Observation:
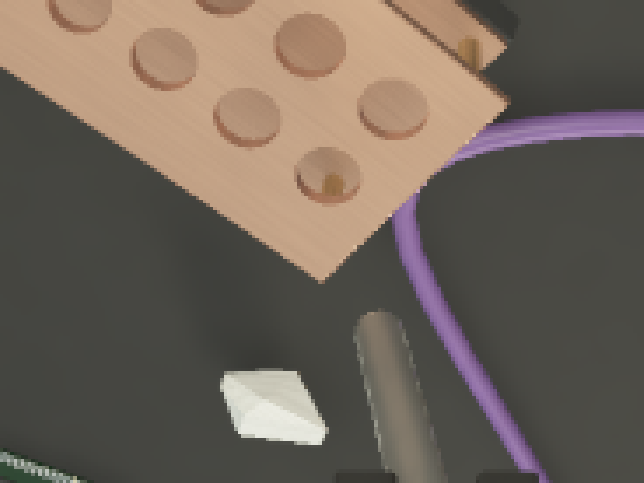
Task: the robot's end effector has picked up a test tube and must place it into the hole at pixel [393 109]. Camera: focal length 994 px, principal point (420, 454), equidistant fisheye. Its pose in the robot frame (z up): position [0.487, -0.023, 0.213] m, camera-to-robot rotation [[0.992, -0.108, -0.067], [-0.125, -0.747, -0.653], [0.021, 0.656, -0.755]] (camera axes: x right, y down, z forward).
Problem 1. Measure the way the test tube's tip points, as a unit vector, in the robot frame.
[-0.15, 0.05, -0.99]
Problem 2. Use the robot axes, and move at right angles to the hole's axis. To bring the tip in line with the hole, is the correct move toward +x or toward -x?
+x
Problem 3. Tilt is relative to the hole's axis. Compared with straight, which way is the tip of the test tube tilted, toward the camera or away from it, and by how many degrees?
Away from the camera, 6°
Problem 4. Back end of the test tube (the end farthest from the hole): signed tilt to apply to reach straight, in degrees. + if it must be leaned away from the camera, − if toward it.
6°
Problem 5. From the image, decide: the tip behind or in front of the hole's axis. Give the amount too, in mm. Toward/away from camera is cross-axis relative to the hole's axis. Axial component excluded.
behind, 34.0 mm
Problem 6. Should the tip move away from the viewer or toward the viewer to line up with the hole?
toward
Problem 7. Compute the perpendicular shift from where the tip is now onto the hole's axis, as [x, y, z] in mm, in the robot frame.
[5.7, 33.6, 3.2]
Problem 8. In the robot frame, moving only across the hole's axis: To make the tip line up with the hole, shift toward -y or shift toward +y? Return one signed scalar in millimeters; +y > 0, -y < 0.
33.6
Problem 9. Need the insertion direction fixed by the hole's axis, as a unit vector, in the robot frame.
[0.09, 0.08, -0.99]
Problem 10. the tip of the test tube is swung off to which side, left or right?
left
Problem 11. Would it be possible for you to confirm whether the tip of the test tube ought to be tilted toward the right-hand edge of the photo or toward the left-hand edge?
It ought to be tilted toward the right-hand edge.
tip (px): (378, 328)
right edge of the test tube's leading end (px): (399, 329)
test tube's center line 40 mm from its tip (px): (415, 474)
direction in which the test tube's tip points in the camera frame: [-0.18, -0.67, 0.72]
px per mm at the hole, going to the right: 5.4
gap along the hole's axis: 23.3 mm
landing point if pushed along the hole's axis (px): (388, 258)
